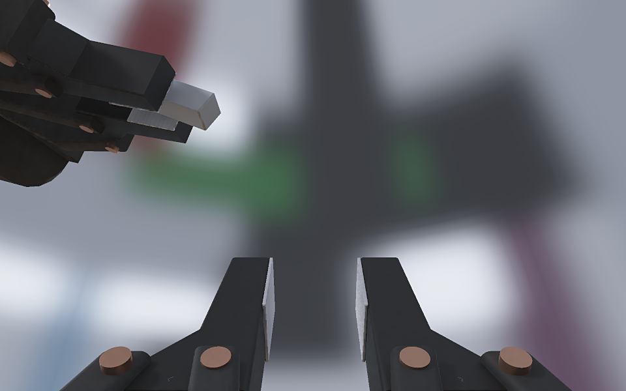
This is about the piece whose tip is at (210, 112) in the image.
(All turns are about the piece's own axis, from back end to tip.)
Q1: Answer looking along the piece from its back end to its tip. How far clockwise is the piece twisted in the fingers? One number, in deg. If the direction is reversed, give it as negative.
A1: -13.4
